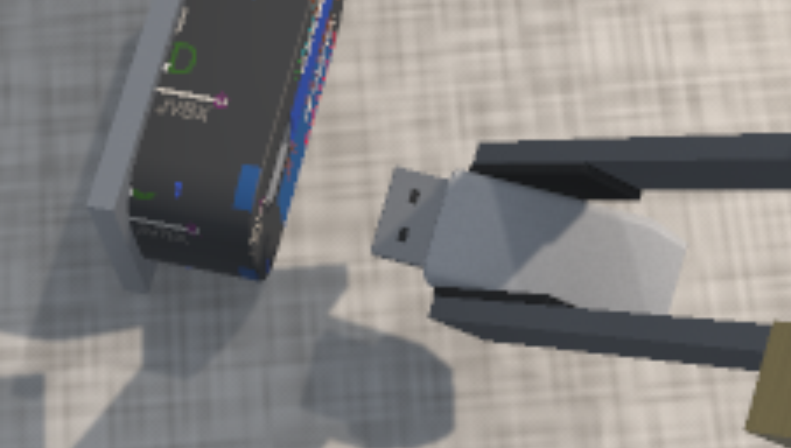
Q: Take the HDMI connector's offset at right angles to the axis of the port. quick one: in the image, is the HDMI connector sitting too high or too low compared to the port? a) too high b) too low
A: b
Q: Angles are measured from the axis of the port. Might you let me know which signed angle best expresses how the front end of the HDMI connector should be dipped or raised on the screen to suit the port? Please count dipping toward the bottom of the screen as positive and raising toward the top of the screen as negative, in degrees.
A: +3°
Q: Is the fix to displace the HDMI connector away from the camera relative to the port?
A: Yes
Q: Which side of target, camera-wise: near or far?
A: Near.
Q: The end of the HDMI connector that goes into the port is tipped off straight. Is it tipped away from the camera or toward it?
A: away
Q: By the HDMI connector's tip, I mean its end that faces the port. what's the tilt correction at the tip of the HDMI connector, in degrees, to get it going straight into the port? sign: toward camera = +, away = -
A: +4°
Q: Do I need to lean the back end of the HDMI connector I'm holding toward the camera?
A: No.
